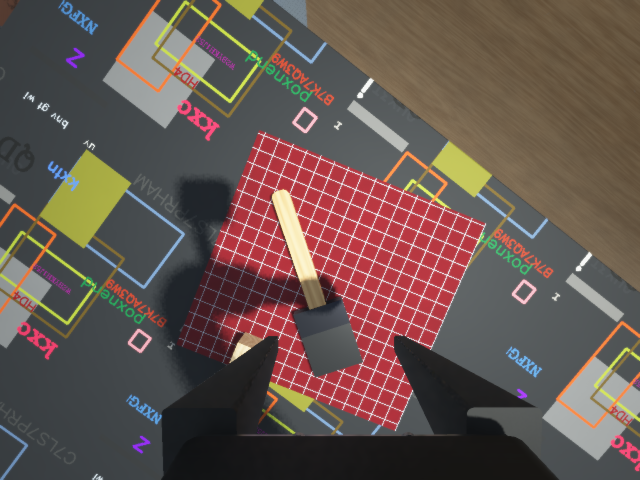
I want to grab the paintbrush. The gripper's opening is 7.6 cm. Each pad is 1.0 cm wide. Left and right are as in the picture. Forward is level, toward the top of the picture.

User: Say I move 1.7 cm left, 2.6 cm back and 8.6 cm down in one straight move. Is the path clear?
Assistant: Yes

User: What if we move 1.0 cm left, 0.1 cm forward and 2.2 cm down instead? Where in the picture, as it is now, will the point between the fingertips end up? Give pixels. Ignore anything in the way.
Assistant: [321, 328]

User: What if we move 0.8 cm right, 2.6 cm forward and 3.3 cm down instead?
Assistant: [344, 291]

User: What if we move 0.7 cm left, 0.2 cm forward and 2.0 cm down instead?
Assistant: [325, 328]

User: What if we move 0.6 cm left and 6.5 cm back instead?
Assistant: [327, 437]

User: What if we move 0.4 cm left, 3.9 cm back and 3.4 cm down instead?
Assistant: [328, 371]

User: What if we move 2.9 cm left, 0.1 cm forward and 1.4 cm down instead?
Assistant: [294, 332]

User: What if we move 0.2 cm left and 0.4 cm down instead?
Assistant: [332, 340]

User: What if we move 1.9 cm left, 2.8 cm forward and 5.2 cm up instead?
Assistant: [300, 333]
